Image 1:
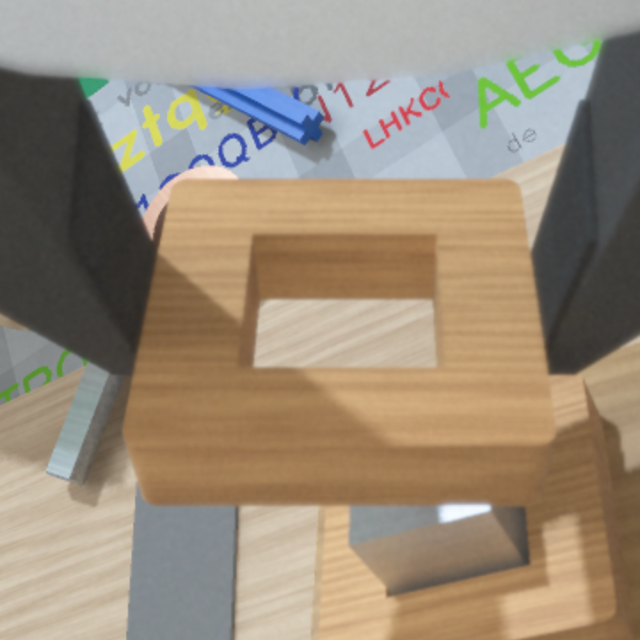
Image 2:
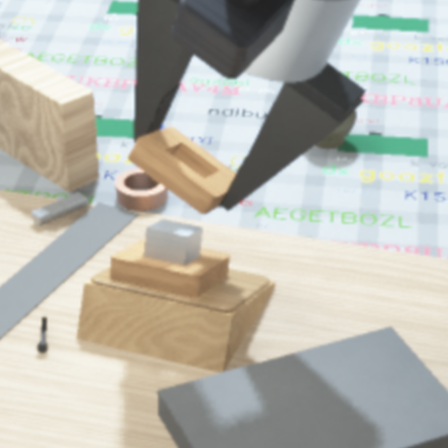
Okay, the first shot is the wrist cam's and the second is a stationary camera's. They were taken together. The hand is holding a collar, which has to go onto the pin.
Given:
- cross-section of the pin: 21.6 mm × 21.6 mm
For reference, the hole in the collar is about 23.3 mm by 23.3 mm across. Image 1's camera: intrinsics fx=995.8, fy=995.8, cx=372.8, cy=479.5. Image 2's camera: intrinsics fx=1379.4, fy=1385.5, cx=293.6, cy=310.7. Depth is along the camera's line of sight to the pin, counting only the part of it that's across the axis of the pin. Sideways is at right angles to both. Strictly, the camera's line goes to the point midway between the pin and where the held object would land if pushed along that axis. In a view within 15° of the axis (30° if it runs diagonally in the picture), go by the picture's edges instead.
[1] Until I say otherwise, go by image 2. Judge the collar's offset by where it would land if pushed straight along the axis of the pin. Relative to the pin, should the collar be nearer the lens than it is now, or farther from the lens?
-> Farther
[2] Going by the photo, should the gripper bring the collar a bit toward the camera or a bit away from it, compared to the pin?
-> A bit away from the camera, 1 mm.
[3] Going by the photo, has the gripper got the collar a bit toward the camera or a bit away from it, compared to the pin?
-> A bit toward the camera, 1 mm.
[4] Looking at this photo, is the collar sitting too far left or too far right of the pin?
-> It's sitting too far right.
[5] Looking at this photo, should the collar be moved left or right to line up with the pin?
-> It should be moved left.
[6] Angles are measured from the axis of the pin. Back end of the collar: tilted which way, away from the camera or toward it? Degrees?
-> Toward the camera, 9°
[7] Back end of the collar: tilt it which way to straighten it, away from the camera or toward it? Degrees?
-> Away from the camera, 9°
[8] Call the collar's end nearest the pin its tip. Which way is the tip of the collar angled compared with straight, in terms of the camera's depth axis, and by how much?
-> Away from the camera, 9°
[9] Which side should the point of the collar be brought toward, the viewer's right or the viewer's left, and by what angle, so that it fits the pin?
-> The viewer's right, 24°
